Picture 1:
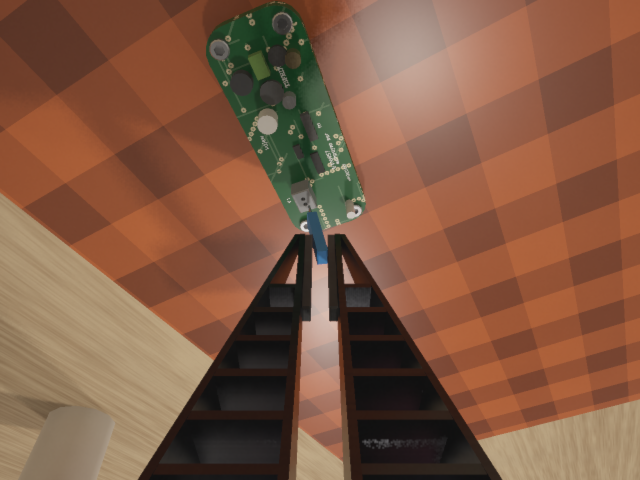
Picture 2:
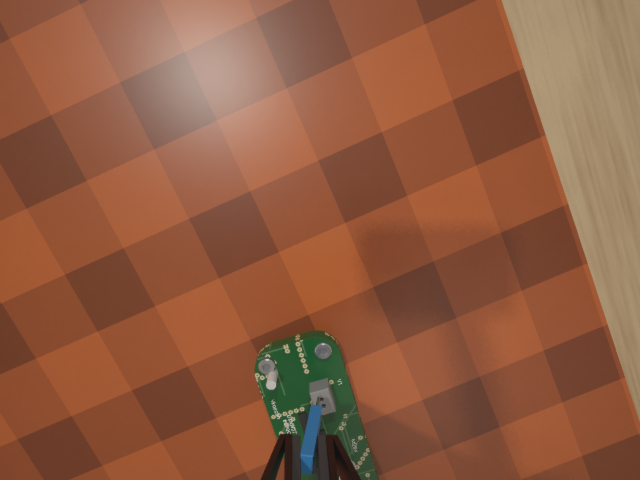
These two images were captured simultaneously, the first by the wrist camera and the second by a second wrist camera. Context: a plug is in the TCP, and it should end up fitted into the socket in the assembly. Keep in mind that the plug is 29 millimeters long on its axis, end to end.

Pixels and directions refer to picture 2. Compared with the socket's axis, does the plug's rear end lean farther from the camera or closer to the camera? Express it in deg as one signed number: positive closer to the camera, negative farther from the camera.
-1.8
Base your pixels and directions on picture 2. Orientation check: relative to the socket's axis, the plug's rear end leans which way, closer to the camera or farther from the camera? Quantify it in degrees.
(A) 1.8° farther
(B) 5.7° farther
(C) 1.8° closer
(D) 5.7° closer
A
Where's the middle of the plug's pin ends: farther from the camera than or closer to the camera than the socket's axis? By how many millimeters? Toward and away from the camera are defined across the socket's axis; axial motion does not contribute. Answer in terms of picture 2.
closer, 2 mm
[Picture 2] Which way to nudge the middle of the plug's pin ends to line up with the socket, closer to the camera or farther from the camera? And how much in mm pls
farther, 2 mm
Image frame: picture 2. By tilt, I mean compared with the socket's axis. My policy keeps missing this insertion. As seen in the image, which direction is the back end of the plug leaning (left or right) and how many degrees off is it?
Left, 7.5 degrees
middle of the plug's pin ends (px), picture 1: (309, 209)
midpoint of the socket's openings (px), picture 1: (304, 201)
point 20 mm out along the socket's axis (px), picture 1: (305, 235)
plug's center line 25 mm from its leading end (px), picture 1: (320, 250)
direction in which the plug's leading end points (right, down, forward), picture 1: [-0.17, -0.60, 0.78]
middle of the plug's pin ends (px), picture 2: (318, 401)
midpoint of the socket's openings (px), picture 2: (322, 403)
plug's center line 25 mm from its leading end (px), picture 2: (307, 455)
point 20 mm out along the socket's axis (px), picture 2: (324, 441)
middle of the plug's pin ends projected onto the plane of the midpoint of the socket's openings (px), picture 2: (318, 398)
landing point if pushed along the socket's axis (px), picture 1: (309, 205)
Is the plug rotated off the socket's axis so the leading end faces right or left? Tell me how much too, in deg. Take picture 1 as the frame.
left, 7.3°
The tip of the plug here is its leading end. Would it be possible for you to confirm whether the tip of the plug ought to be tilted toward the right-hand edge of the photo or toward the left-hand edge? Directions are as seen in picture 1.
It ought to be tilted toward the right-hand edge.
